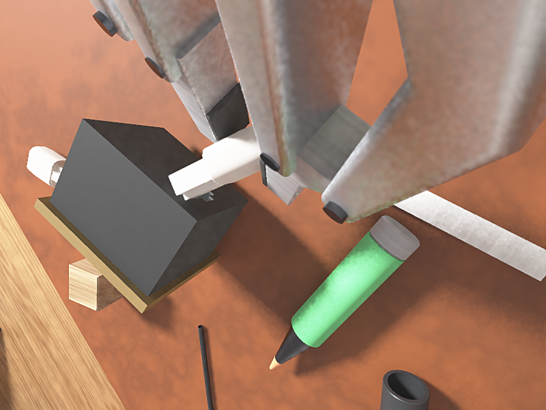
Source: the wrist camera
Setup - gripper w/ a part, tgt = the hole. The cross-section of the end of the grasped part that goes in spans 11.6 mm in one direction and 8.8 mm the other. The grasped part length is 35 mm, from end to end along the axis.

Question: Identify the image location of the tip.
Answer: x=182, y=184
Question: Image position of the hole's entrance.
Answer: x=198, y=191
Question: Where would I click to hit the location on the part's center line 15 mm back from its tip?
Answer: x=219, y=166
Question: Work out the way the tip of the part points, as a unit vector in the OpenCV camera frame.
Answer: [-0.88, 0.34, 0.34]
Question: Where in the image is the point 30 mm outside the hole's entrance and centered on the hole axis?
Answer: x=241, y=122
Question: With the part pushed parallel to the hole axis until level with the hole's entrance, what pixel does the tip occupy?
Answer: x=177, y=192
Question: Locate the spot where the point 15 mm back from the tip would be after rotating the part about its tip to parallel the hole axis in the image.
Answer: x=204, y=147
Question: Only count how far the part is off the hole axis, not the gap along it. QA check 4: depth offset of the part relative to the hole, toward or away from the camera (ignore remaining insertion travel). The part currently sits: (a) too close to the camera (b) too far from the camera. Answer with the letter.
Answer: a
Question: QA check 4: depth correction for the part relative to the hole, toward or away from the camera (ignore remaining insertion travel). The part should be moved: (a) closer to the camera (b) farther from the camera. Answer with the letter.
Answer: b
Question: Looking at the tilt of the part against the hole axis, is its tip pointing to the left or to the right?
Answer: left
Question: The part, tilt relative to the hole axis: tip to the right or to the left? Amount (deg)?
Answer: 27.3° left
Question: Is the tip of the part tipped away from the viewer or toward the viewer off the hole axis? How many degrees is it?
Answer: 11.8° away
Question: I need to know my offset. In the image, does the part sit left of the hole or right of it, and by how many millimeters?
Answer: Left of it, 5.8 mm
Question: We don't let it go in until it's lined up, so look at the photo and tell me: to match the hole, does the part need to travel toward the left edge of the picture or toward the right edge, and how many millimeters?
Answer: Toward the right edge, 5.8 mm
